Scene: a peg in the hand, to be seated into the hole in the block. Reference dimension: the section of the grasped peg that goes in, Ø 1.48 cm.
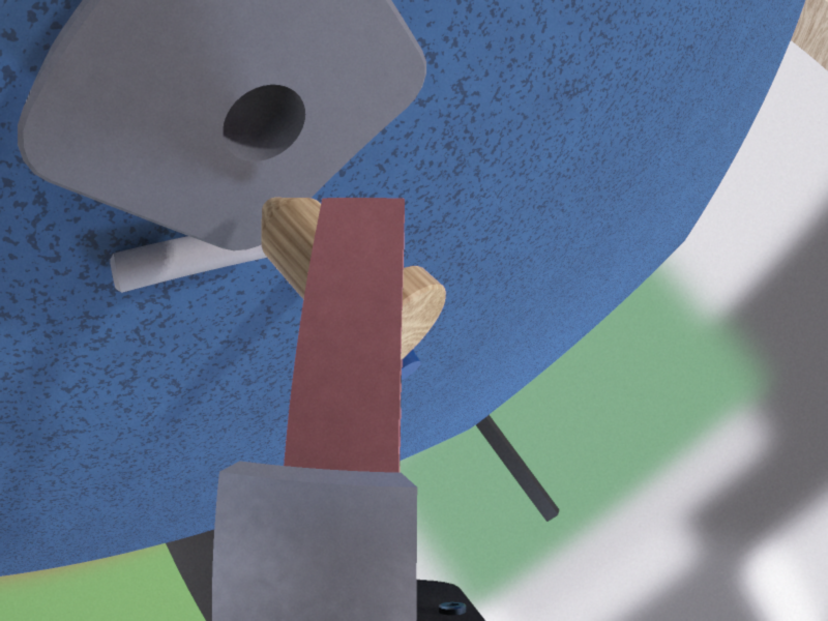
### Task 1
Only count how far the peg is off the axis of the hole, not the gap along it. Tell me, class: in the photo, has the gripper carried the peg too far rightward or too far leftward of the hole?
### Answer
It has carried it too far leftward.
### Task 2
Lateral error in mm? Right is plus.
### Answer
-8 mm
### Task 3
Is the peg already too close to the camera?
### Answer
No
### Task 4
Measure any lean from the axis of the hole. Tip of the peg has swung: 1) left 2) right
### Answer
1
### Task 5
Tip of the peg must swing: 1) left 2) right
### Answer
2
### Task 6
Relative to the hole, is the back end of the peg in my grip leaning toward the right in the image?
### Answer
Yes
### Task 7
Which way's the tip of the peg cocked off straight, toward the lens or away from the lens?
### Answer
Toward
